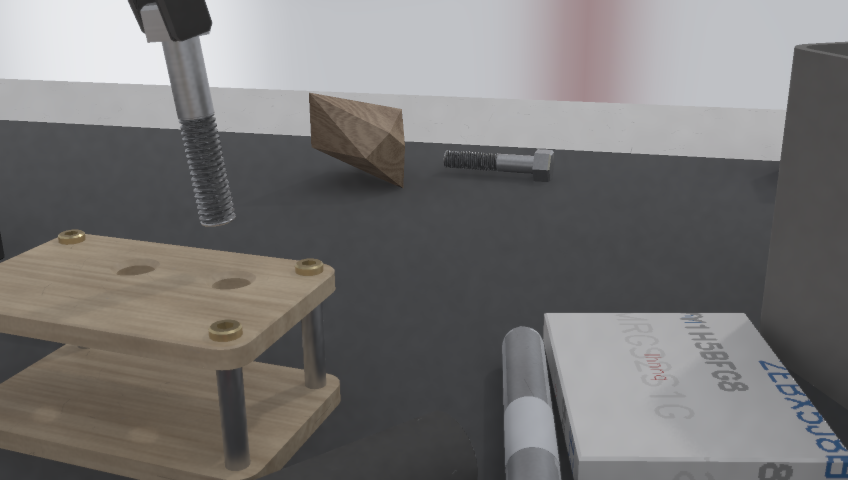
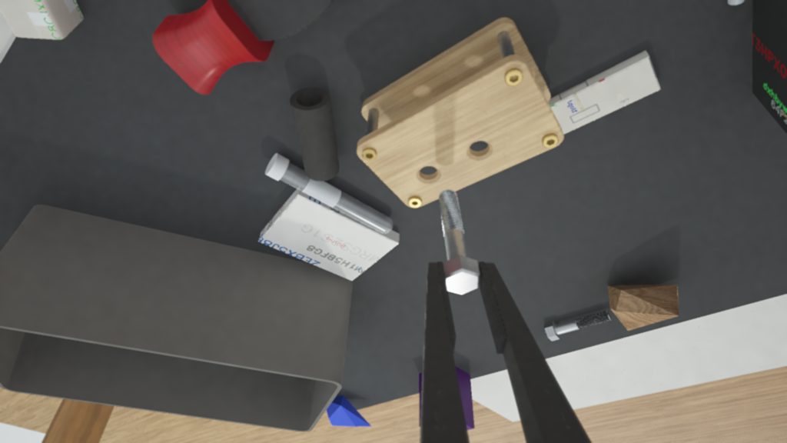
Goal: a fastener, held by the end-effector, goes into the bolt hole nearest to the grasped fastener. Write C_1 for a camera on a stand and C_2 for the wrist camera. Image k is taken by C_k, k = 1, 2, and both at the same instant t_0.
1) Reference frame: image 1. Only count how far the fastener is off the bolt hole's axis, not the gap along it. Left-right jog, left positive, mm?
-1.5 mm
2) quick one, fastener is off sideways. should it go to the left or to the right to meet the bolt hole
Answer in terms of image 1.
to the right
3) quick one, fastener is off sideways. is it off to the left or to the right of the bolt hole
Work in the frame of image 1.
to the left
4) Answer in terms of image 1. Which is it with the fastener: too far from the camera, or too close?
Too far from the camera, 8.1 mm.
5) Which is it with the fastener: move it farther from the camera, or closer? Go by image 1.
Move it closer to the camera, 8.1 mm.
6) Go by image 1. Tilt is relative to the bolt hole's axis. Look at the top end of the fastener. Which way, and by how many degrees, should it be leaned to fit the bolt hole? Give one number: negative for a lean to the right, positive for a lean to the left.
-6°
